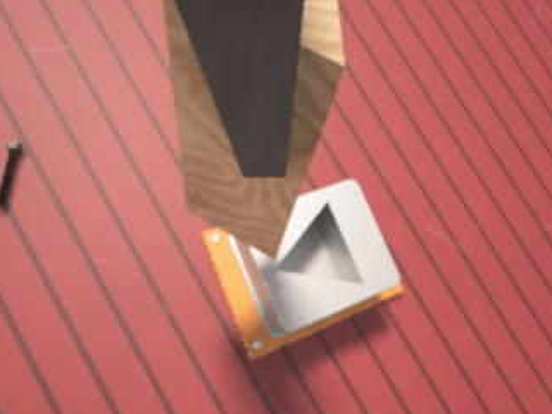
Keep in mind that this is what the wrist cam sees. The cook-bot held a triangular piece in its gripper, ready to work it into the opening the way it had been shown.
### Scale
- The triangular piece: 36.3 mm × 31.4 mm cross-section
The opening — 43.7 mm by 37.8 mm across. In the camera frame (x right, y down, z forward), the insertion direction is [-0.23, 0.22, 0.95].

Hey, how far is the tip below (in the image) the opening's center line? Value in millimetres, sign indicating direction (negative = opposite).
-3.5
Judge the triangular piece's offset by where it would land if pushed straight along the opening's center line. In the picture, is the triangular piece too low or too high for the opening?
It's too high in the picture.
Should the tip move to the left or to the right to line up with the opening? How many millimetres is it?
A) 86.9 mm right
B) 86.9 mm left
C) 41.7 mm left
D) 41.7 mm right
D
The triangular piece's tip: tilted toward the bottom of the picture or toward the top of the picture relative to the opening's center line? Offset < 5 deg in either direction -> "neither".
Down
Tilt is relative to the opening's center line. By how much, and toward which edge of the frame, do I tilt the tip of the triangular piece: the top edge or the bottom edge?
10.3° toward the top edge
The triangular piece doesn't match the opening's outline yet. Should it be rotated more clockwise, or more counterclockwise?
It should be rotated more counterclockwise.
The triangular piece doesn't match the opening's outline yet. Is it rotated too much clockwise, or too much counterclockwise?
It's rotated too much clockwise.
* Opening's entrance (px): (322, 250)
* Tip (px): (245, 213)
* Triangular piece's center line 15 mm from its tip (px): (248, 192)
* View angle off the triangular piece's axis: 28.3 deg
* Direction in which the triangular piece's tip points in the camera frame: [-0.15, 0.39, 0.91]
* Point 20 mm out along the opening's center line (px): (337, 240)
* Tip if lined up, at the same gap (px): (353, 229)
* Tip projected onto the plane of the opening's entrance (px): (233, 238)
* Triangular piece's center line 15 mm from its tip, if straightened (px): (252, 199)
